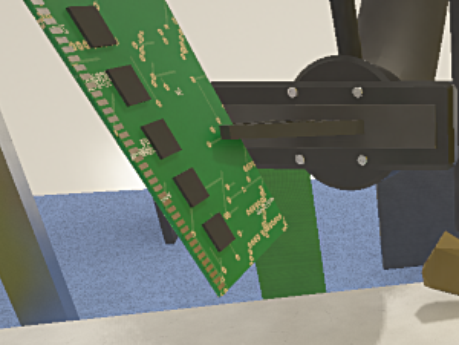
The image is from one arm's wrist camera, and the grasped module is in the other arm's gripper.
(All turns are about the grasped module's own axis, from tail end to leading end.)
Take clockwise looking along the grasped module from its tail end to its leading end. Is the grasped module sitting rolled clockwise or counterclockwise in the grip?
Clockwise
